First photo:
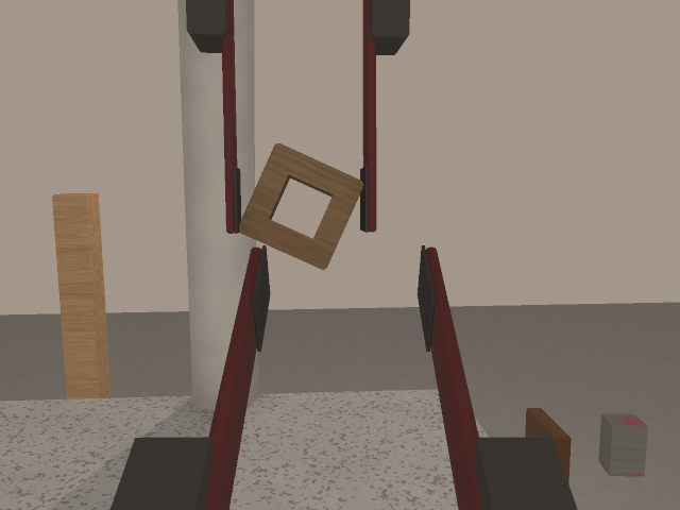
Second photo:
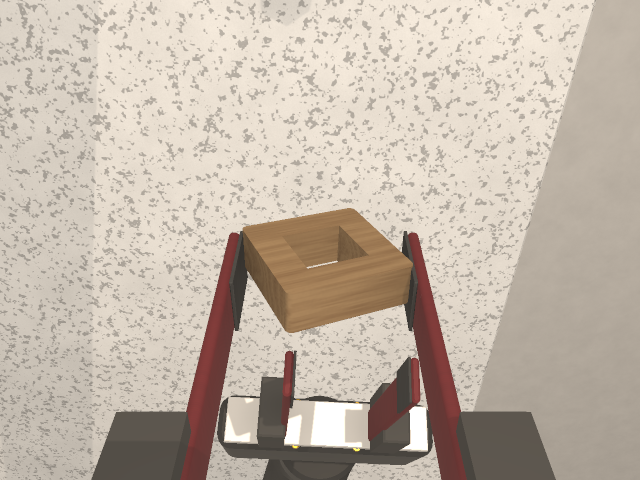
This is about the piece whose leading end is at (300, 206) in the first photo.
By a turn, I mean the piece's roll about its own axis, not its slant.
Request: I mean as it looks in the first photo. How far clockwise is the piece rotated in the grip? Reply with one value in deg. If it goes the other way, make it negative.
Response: +25
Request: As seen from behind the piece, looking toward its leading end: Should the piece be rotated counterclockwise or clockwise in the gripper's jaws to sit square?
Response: Clockwise
